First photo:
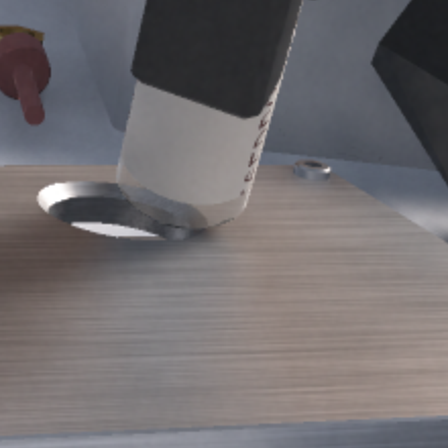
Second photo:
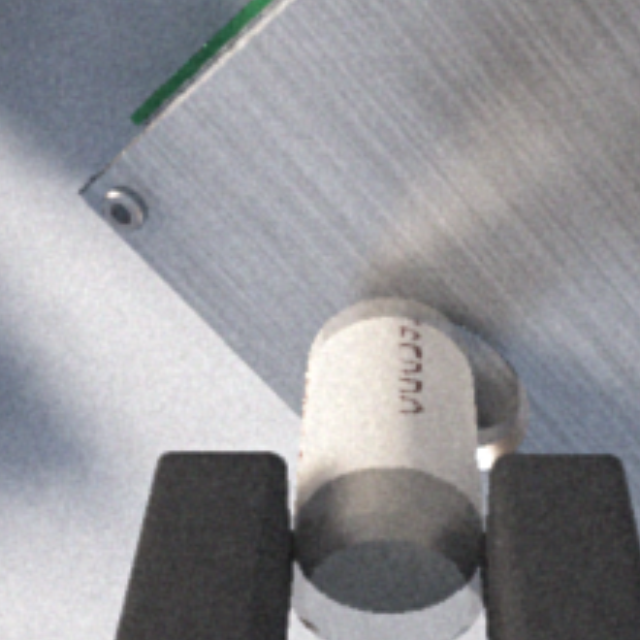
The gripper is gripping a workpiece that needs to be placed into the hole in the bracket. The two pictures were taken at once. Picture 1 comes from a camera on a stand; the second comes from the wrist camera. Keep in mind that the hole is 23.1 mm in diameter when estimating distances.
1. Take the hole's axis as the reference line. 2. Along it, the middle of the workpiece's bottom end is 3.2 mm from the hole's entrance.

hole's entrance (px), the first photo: (122, 209)
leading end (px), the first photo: (179, 194)
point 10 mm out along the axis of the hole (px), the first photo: (131, 150)
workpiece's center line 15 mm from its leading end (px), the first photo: (198, 120)
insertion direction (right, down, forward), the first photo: [-0.10, 0.95, 0.29]
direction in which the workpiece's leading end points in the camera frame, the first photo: [-0.07, 0.78, 0.62]
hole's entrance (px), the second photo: (432, 396)
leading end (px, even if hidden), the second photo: (389, 360)
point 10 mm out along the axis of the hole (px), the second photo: (407, 445)
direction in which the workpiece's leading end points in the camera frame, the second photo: [0.04, -0.63, 0.78]
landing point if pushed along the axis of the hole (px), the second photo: (398, 345)
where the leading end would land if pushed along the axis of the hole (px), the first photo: (176, 213)
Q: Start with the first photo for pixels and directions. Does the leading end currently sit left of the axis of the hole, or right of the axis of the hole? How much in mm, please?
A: right, 8.4 mm
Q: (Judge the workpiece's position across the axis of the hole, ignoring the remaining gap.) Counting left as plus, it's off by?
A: -8.4 mm
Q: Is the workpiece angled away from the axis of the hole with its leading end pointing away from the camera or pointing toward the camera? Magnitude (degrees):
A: away, 21.1°
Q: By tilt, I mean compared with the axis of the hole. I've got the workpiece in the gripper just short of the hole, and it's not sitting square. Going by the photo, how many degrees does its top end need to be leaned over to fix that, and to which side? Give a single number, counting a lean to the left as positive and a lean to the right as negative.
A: 3.2°
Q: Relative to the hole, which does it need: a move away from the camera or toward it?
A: toward
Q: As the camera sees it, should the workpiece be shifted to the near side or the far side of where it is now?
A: the near side
